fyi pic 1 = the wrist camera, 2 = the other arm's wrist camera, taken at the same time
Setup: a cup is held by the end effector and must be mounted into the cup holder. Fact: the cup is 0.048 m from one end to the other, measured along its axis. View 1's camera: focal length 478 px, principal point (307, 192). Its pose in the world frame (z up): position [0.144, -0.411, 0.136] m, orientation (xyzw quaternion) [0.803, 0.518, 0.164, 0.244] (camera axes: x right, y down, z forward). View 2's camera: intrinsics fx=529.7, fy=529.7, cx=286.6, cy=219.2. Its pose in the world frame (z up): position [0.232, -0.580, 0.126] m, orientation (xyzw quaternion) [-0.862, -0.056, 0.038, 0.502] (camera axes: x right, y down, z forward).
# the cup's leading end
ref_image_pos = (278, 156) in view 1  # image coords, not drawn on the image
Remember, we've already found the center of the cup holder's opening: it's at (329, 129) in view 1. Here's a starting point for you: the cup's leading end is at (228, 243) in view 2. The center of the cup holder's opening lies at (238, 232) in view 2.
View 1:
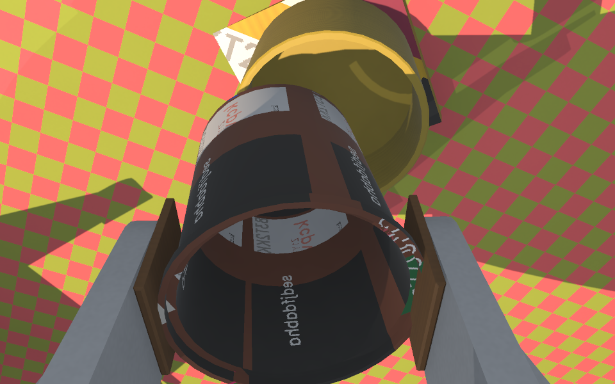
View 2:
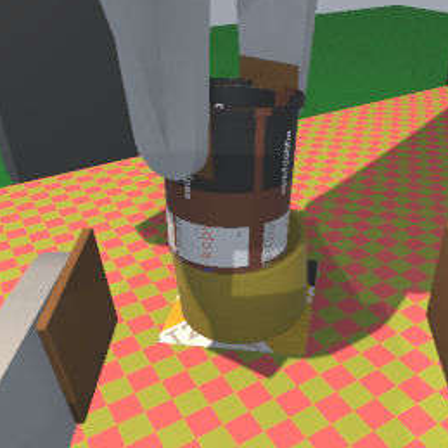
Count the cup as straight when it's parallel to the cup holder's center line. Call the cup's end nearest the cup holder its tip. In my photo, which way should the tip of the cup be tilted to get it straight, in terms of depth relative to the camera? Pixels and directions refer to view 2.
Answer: Away from the camera
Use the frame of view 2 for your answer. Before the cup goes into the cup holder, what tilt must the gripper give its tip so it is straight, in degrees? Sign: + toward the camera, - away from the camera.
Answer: -8°
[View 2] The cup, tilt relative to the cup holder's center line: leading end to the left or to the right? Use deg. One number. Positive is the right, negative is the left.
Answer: -5
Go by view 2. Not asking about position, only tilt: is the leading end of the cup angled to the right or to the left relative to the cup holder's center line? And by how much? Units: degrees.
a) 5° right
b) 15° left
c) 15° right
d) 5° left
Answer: d
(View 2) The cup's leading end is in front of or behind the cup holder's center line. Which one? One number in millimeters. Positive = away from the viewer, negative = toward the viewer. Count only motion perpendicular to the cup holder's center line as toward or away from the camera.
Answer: -12.7
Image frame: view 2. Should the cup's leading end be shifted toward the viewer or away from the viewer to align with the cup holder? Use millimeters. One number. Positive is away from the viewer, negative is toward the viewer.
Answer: +12.7
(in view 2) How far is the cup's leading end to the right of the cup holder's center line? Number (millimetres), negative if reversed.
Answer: -3.8
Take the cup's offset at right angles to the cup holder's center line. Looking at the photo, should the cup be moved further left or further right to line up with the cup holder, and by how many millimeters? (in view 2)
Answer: Further right, 3.8 mm
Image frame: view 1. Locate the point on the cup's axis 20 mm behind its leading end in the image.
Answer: (284, 205)
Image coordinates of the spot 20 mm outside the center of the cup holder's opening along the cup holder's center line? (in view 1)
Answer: (327, 175)
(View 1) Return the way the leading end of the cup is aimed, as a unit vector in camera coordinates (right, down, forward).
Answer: [-0.11, -0.57, 0.82]
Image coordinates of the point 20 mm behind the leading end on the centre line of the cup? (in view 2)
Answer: (229, 185)
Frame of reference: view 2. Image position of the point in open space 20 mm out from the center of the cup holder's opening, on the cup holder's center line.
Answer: (234, 181)
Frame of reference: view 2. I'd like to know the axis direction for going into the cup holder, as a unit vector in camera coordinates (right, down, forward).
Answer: [0.02, 0.83, 0.56]
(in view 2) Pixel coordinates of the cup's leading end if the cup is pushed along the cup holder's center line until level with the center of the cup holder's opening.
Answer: (229, 255)
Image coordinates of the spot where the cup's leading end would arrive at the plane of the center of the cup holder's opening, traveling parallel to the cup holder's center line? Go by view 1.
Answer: (280, 146)
